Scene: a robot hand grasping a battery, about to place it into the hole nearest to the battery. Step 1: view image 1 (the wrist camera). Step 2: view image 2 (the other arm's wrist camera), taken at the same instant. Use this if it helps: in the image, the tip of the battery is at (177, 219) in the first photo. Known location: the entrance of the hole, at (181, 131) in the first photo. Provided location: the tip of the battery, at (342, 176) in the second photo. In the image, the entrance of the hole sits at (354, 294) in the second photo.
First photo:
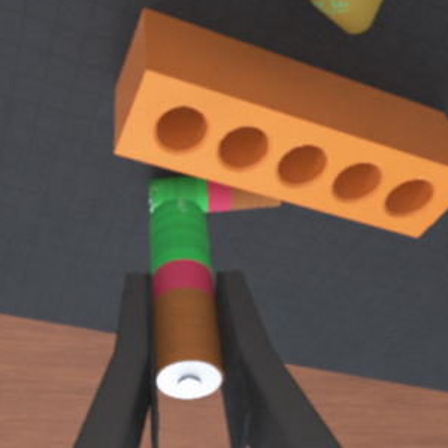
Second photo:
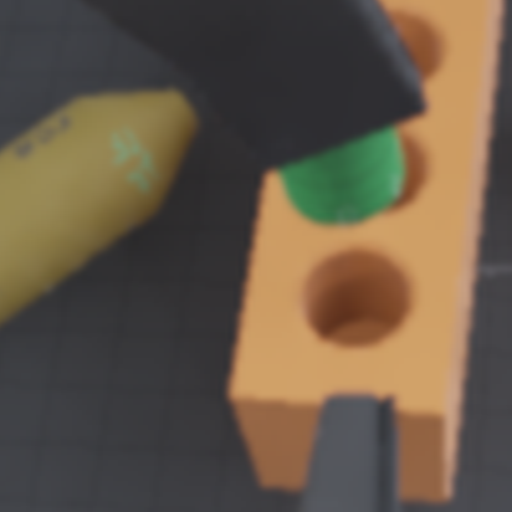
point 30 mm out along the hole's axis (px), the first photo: (188, 199)
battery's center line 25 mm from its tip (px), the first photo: (182, 290)
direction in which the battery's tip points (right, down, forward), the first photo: [0.00, -0.76, 0.65]
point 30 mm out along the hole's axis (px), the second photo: (337, 184)
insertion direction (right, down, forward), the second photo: [0.03, 0.32, 0.95]
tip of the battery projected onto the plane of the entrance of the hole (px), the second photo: (362, 314)
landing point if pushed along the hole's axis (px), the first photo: (170, 132)

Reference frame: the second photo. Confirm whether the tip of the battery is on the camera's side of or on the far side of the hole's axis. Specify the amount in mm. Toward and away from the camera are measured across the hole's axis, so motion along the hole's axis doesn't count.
3.2 mm to the camera's side

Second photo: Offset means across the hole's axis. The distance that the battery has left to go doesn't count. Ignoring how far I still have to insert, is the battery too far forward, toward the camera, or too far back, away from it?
It's too far forward.

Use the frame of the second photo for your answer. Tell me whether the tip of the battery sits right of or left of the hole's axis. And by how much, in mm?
0.7 mm right

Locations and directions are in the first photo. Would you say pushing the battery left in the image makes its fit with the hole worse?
Yes
